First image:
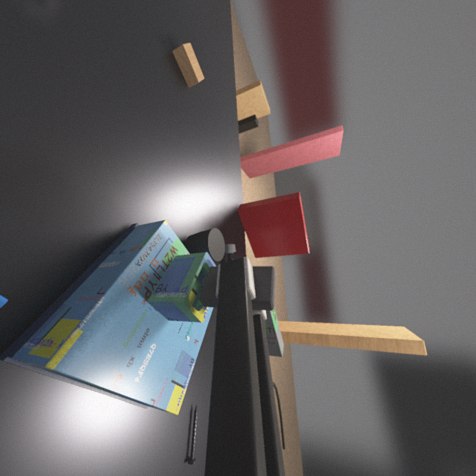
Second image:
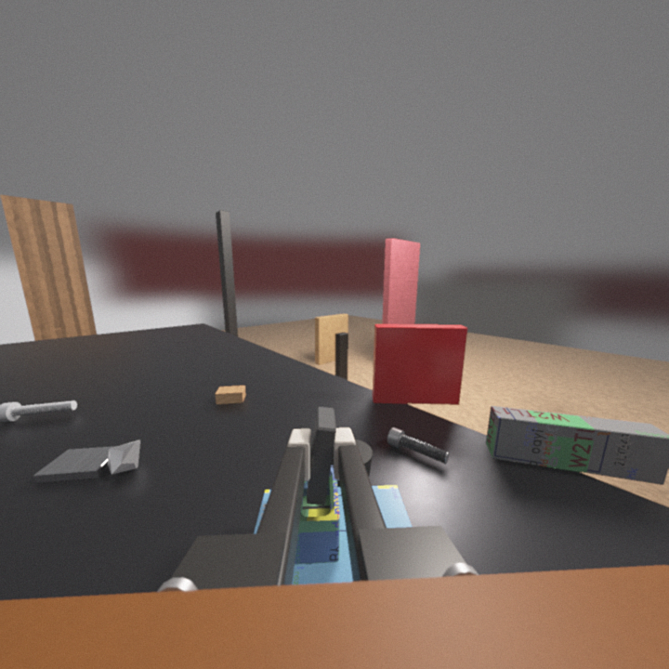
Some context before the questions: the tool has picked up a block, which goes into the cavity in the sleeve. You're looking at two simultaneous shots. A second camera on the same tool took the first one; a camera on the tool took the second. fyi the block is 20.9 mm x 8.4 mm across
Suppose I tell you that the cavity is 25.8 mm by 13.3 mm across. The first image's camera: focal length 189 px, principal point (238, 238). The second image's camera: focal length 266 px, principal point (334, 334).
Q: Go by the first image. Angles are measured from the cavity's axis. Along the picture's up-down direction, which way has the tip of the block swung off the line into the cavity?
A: Upward

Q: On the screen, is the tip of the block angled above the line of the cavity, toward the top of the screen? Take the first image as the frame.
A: Yes

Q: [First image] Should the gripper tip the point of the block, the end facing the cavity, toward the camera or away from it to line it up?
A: Away from it

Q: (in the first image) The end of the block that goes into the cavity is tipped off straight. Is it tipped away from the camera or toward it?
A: toward
